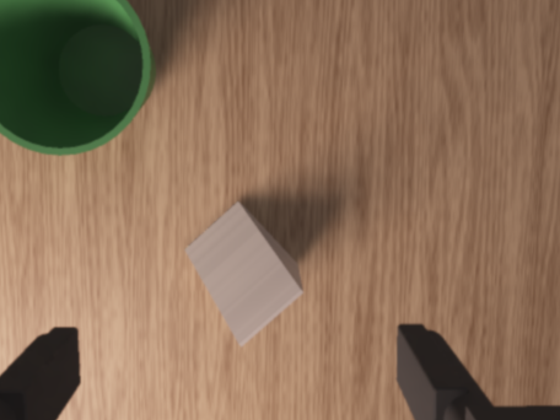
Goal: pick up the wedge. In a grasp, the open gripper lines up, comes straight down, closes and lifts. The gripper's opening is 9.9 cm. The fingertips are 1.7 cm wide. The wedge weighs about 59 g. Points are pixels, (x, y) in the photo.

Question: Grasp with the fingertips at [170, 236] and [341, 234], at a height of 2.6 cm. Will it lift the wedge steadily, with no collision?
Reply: No
